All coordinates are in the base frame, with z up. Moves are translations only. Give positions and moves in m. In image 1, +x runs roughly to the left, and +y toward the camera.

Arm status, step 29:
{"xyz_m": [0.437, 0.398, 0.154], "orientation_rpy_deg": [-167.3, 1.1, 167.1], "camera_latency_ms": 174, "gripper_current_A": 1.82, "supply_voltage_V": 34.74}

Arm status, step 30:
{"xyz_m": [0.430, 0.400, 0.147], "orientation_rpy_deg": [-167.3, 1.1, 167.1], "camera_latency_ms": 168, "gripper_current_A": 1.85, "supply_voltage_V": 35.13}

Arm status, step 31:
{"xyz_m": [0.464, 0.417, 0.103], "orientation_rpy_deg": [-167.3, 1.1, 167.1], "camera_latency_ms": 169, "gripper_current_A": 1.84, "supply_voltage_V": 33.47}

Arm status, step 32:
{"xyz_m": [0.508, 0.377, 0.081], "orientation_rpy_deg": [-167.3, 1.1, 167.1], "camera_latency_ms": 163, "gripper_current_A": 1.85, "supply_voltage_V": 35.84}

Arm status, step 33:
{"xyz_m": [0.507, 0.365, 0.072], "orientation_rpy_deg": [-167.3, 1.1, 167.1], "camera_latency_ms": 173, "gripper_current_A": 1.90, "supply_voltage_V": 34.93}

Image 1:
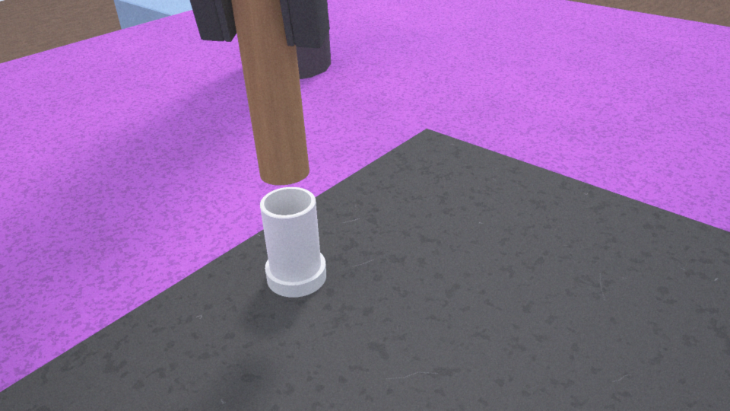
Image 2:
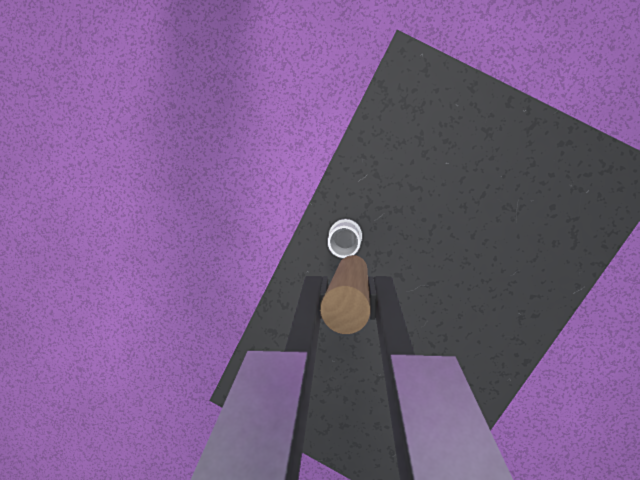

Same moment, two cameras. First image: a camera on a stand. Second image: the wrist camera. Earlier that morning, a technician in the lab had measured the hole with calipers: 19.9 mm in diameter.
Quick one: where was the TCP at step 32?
[0.508, 0.377, 0.081]
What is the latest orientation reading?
[-167.3, 1.1, 167.1]
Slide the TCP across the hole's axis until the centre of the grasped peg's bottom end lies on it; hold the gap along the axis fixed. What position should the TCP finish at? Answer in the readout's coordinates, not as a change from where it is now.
[0.510, 0.349, 0.072]
